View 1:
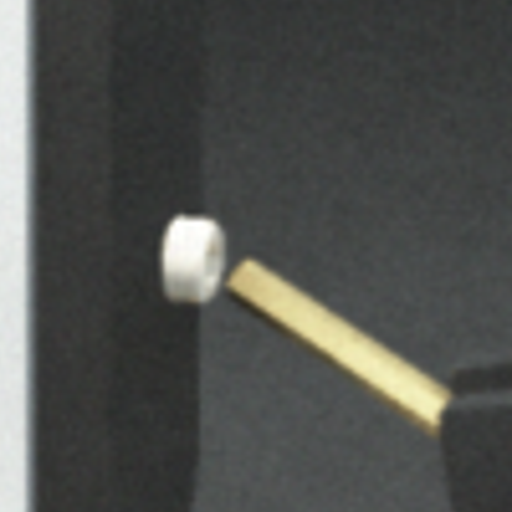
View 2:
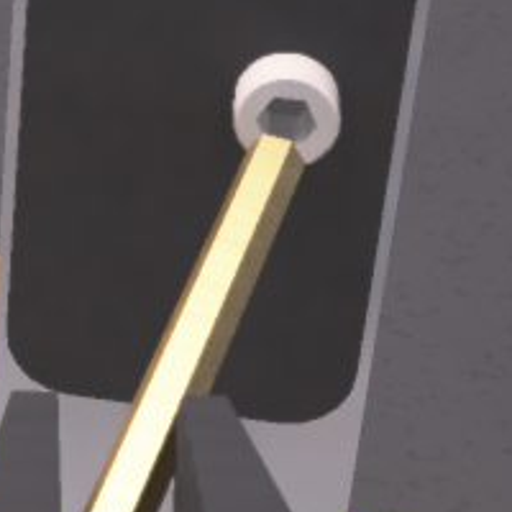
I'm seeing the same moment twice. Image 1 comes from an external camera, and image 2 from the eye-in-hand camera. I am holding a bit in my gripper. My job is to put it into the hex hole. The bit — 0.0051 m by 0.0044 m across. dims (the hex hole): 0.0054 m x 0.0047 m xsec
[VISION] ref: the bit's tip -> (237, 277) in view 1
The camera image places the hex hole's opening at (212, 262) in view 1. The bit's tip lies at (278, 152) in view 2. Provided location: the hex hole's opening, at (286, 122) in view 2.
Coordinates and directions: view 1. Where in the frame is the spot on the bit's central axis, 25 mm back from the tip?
(410, 394)
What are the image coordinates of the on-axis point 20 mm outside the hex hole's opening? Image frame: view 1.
(382, 280)
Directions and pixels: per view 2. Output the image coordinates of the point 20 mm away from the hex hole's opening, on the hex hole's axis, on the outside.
(286, 243)
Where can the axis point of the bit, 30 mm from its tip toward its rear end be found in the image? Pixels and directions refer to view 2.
(150, 444)
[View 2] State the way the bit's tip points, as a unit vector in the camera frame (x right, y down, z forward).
[0.40, -0.64, 0.66]
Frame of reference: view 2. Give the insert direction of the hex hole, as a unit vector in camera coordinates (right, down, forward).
[0.13, -0.36, 0.92]
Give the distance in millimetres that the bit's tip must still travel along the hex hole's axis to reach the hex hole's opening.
3.2 mm
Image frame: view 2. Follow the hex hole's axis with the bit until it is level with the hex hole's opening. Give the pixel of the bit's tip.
(278, 135)
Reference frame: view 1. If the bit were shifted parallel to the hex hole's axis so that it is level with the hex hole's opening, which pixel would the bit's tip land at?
(210, 274)
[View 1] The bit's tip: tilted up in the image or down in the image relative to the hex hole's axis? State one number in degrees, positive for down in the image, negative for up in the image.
-26
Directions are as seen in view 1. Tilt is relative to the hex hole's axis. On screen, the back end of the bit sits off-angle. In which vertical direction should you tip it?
Up
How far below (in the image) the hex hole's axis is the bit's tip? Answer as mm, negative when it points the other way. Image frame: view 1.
1.4
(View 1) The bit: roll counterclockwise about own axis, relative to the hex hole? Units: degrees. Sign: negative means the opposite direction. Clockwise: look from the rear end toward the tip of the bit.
2
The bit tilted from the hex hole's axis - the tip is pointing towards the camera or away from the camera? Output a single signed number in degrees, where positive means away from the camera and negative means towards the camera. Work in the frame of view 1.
9
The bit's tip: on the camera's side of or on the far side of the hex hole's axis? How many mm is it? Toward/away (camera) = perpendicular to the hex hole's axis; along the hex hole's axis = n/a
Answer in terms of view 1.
camera's side, 0.1 mm
